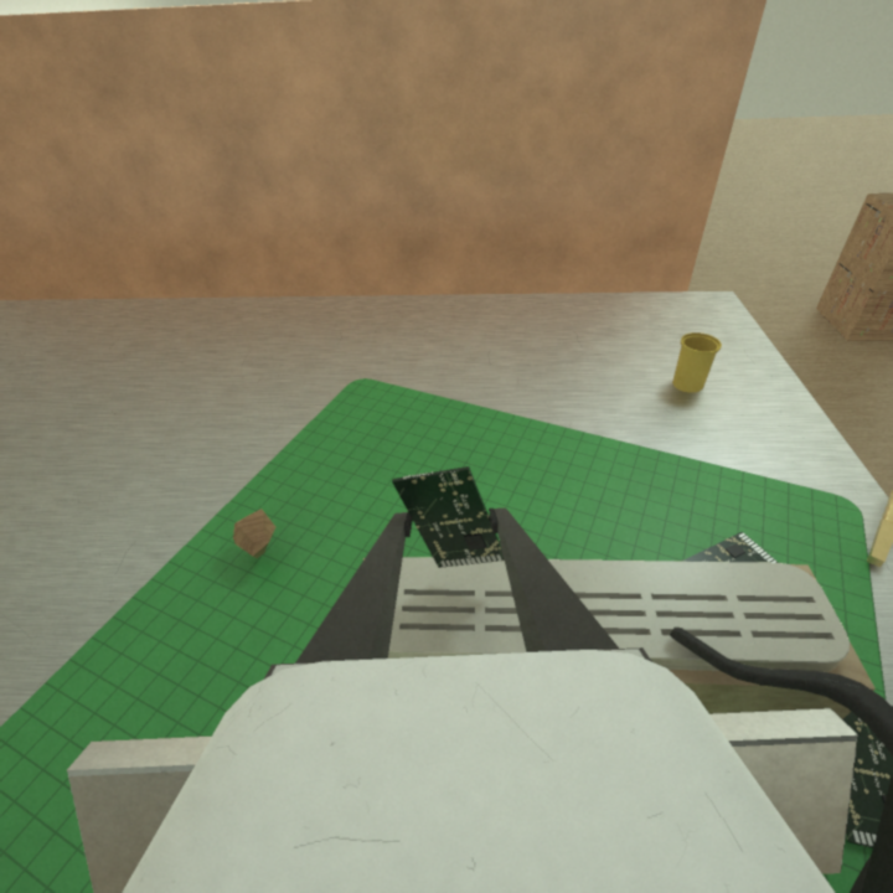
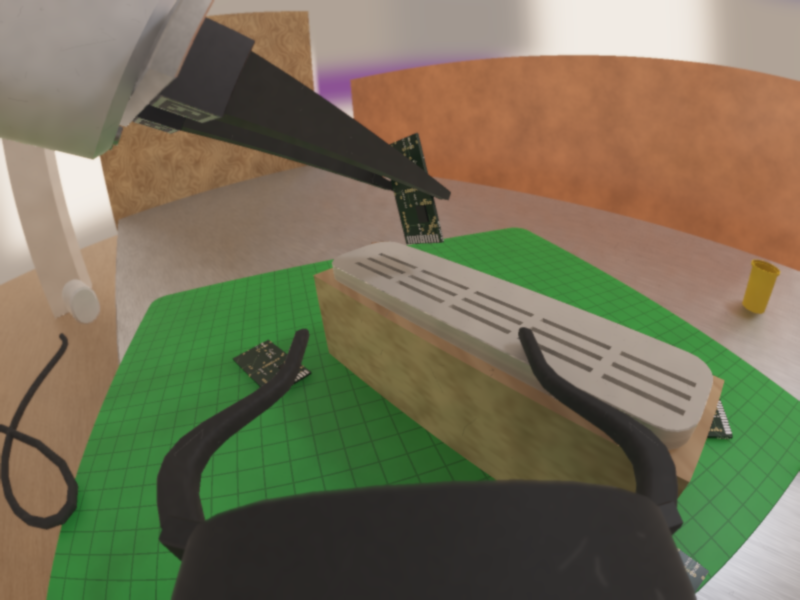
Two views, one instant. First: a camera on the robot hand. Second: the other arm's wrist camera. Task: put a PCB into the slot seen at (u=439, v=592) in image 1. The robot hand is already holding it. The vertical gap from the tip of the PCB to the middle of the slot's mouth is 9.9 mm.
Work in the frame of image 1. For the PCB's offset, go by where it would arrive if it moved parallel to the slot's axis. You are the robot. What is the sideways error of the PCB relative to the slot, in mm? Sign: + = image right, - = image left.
+13 mm
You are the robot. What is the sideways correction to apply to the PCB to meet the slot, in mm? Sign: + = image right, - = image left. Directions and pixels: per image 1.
-13 mm
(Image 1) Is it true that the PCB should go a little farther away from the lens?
No
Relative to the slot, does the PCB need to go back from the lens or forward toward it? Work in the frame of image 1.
Forward toward the lens, 6 mm.
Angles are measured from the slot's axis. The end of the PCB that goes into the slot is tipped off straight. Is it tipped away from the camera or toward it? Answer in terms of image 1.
toward
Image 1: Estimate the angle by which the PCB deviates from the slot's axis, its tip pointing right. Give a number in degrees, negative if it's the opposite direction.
+16
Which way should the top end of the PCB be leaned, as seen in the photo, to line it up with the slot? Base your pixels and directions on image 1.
Right
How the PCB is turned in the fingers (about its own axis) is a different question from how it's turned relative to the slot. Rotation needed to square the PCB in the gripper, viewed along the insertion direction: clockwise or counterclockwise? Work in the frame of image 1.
Counterclockwise
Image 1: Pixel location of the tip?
(471, 562)
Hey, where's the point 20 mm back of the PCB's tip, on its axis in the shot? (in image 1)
(456, 529)
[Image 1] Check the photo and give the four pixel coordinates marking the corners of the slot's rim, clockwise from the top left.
(404, 589), (475, 590), (475, 596), (403, 594)
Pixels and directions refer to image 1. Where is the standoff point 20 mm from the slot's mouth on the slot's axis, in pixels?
(436, 561)
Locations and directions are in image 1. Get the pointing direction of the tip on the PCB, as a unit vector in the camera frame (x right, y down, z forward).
[0.31, 0.73, 0.61]
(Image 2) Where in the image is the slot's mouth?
(397, 260)
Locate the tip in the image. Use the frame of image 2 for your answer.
(424, 243)
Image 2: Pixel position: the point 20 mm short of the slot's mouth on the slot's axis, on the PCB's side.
(393, 221)
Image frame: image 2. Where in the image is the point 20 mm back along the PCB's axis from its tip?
(414, 201)
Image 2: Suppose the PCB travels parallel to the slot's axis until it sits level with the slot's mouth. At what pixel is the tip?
(425, 262)
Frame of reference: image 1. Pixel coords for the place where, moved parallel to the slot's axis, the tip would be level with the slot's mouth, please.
(471, 578)
